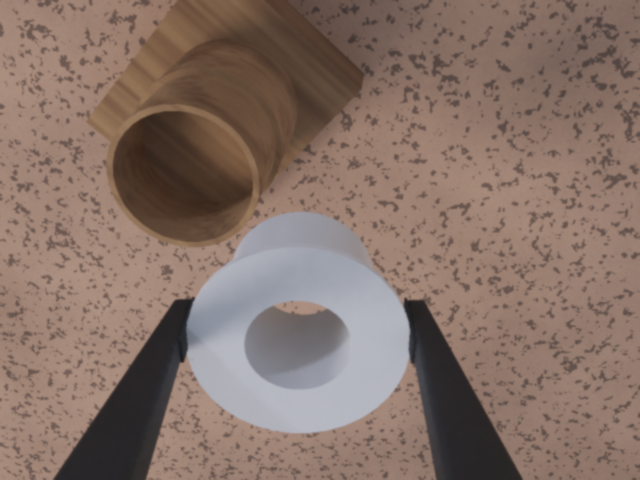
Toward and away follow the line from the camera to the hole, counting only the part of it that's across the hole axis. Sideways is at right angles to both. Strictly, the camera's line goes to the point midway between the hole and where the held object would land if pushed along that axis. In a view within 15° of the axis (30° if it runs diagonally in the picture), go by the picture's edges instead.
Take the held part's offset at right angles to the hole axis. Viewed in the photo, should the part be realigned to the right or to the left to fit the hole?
Left

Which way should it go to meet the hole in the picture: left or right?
Left

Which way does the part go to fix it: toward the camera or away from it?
Toward the camera, 8.9 mm.

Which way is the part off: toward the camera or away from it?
Away from the camera, 8.9 mm.

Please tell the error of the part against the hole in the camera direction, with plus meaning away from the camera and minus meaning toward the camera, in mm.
+8.9 mm

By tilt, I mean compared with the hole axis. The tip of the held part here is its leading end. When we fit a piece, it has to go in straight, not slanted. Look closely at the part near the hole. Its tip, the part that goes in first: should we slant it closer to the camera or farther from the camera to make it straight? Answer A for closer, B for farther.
A

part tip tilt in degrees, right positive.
-4
